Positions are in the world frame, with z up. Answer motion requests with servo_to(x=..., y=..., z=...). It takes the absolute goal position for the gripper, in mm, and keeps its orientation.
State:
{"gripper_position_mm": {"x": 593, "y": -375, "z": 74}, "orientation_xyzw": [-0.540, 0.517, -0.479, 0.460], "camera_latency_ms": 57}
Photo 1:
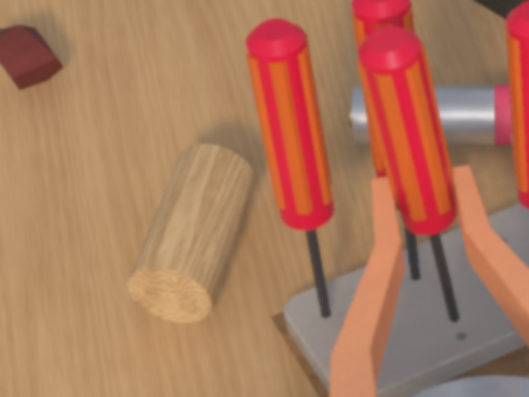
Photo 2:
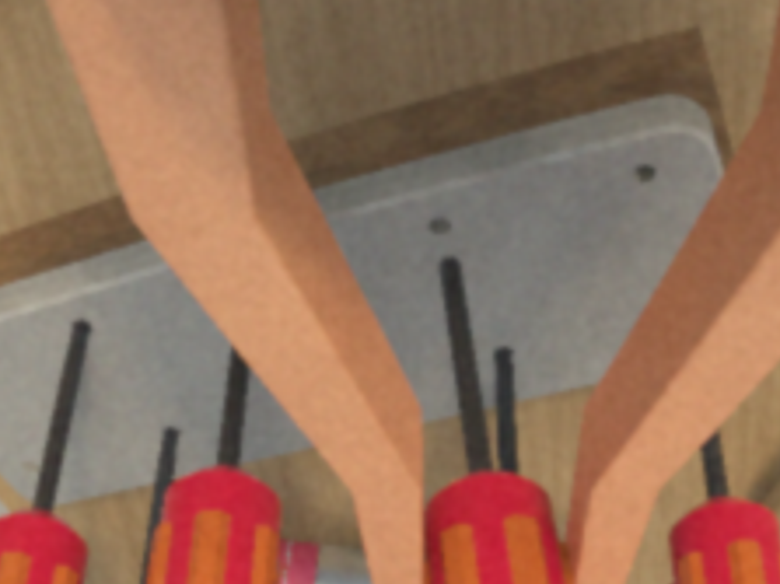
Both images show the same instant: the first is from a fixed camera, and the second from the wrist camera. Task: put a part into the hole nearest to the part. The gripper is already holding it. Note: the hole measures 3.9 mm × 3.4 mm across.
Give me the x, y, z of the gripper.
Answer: {"x": 593, "y": -375, "z": 74}
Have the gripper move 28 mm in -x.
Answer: servo_to(x=565, y=-375, z=74)
